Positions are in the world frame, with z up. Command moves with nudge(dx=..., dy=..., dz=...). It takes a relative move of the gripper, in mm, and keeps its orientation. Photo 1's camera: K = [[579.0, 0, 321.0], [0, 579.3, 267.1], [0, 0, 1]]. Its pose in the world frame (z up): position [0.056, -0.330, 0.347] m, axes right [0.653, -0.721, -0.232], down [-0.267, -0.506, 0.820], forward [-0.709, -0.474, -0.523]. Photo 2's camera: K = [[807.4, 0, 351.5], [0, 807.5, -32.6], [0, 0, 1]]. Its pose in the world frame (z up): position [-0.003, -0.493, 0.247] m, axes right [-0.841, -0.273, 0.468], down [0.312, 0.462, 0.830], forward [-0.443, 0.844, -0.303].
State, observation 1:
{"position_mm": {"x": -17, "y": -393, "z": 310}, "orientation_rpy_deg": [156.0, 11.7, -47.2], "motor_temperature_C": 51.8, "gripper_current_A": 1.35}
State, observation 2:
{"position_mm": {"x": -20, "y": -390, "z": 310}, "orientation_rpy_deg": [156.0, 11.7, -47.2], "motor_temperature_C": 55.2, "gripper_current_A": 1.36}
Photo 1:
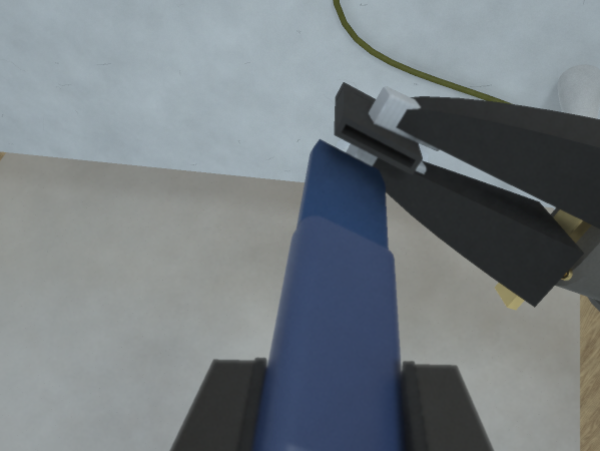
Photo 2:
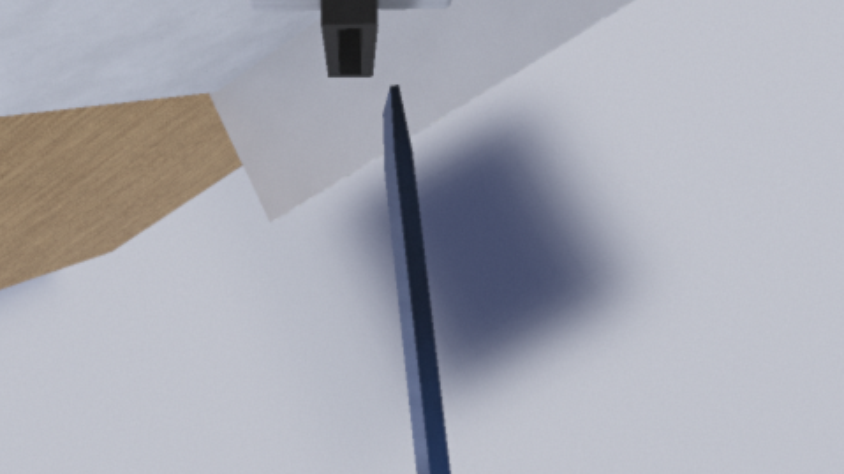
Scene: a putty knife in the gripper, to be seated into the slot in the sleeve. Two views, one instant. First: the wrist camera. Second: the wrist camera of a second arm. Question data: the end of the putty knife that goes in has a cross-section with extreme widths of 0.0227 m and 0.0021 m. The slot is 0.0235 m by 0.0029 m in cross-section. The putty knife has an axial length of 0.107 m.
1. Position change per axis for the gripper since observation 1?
{"x": -3, "y": 3, "z": 0}

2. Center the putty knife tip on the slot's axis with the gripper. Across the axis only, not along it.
nudge(dx=7, dy=-5, dz=-2)
